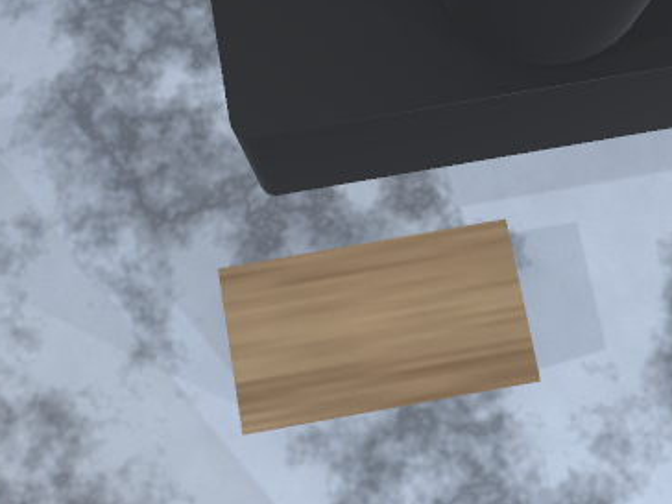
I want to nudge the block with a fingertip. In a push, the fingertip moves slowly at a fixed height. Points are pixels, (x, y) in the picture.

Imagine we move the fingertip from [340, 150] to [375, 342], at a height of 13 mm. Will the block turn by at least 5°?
No.
